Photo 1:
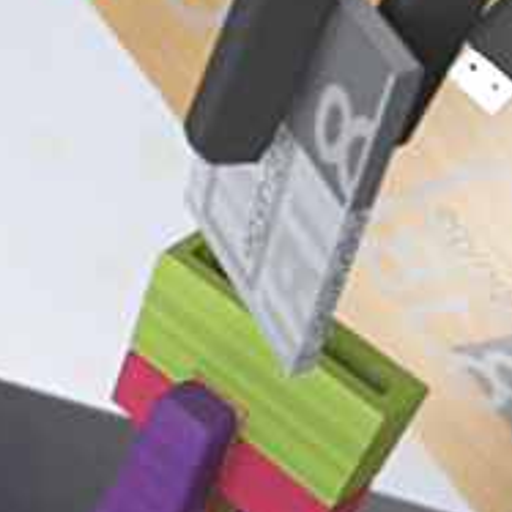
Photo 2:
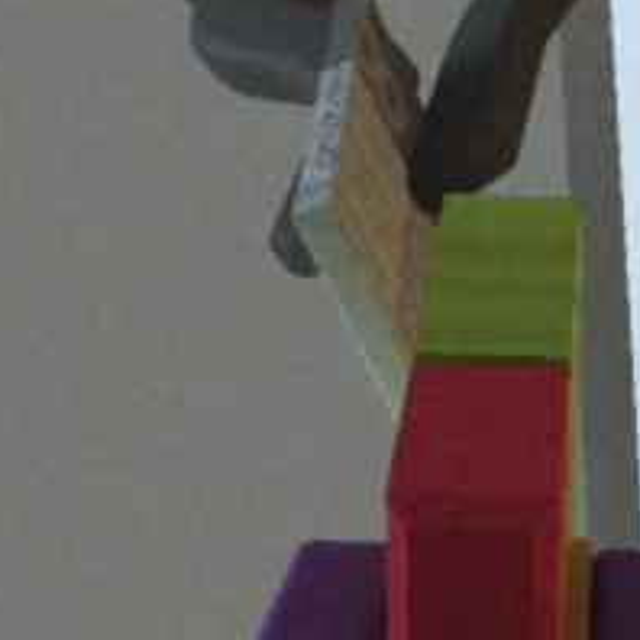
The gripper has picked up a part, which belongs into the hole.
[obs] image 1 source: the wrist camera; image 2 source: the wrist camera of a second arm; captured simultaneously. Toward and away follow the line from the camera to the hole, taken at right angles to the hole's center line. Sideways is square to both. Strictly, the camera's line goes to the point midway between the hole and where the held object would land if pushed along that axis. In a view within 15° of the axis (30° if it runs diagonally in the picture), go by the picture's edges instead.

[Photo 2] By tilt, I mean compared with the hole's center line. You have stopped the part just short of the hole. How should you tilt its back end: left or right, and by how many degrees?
Right, 3.8°
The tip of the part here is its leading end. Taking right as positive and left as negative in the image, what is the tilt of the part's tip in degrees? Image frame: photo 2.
3.8°
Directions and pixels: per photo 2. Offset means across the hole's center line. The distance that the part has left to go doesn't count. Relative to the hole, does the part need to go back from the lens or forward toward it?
Forward toward the lens, 3 mm.
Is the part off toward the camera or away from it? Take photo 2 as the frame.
away
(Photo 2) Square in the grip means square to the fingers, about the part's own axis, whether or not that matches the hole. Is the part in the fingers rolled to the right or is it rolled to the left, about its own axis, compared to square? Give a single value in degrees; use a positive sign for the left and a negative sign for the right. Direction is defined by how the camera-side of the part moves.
-11.1
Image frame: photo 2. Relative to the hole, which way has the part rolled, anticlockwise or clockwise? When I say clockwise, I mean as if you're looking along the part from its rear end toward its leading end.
Clockwise
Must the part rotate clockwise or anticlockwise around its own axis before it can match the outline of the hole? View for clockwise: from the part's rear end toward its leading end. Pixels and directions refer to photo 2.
Anticlockwise
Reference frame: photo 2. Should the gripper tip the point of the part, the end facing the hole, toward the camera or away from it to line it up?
Away from it
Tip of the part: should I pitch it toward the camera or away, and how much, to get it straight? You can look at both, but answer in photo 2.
Away, 3.5°
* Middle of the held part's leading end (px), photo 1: [244, 283]
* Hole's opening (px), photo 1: [290, 315]
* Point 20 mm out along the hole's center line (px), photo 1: [366, 149]
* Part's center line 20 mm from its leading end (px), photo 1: [294, 106]
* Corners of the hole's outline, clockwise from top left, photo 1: [188, 252], [207, 240], [400, 383], [381, 396]
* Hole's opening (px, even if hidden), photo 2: [513, 437]
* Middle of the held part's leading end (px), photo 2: [401, 392]
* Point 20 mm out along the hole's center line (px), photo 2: [537, 234]
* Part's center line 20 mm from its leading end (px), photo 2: [416, 220]
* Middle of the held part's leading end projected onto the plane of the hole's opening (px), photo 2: [385, 470]
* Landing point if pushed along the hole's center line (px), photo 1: [223, 334]
